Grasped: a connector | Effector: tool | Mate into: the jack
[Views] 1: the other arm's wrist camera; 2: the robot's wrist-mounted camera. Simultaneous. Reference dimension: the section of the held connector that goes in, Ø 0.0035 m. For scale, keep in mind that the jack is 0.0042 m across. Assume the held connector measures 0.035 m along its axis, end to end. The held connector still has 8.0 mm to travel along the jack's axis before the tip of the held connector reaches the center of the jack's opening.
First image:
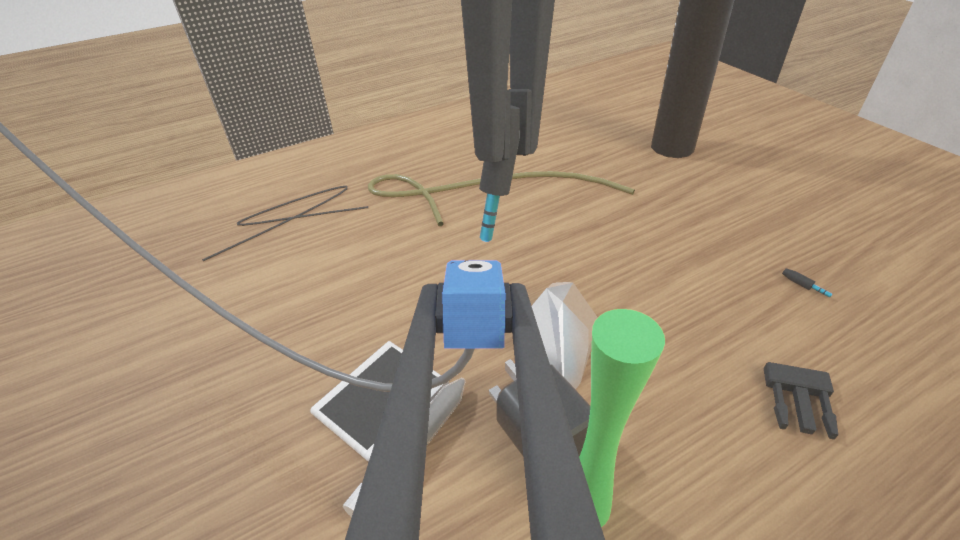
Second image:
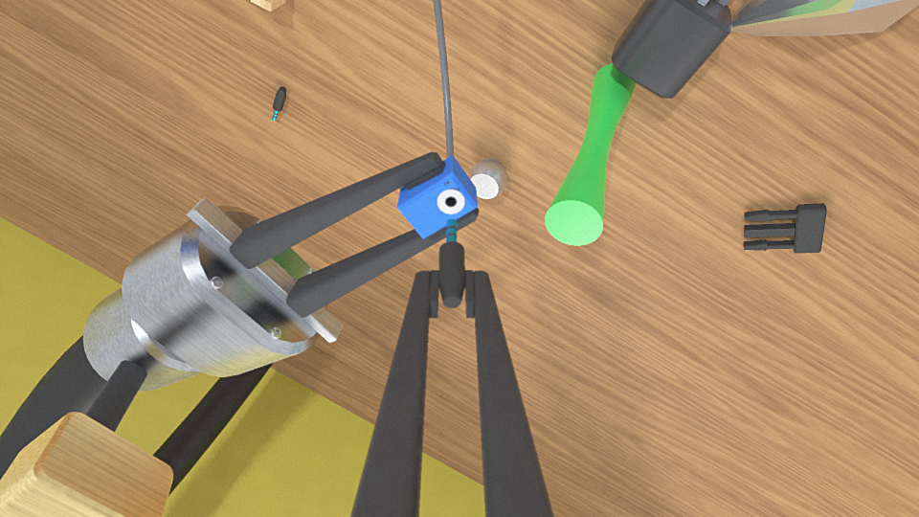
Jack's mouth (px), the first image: (475, 266)
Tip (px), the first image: (485, 240)
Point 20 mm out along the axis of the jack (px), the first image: (475, 195)
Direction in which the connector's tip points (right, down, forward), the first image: [-0.16, 0.89, 0.42]
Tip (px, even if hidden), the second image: (451, 221)
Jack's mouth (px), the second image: (450, 201)
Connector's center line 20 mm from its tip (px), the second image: (451, 264)
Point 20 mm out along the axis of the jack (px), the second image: (450, 231)
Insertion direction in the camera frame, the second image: [-0.01, -0.56, 0.83]
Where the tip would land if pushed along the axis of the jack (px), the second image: (451, 210)
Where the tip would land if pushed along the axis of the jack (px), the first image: (485, 268)
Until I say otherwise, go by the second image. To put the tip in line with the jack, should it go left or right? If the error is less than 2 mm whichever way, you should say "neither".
neither
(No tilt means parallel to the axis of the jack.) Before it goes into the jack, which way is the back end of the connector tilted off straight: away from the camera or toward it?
The back end is tilted 11° away from the camera.
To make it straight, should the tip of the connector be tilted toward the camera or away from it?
The tip should be tilted 11° away from the camera.
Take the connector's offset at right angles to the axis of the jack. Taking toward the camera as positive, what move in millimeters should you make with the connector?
3.2 mm
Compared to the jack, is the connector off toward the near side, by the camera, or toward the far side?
Toward the far side, 3.2 mm.
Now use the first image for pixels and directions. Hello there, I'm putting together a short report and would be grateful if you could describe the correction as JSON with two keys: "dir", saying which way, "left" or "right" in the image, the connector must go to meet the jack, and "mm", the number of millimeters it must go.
{"dir": "left", "mm": 2.8}
